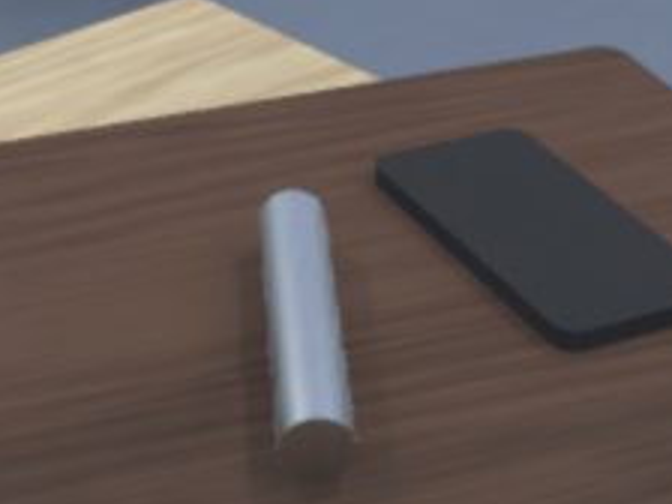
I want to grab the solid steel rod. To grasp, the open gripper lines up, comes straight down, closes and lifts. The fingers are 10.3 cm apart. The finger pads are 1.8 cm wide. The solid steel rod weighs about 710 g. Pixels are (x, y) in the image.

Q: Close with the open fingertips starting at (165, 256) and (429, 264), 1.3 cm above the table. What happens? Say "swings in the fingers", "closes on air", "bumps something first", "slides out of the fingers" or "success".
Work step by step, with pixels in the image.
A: Way in: clear.
The fingers overlap it by 1.4 cm from their tips.
Width at the pads: 2.8 cm
Once gripped, the pads press on it about 5° from head-on.
Weight: about 710 g
Center of mass: (303, 324), 4.9 cm horizontally from the middle of where it's gripped
That's more twist than the pads can resist.
Answer: swings in the fingers
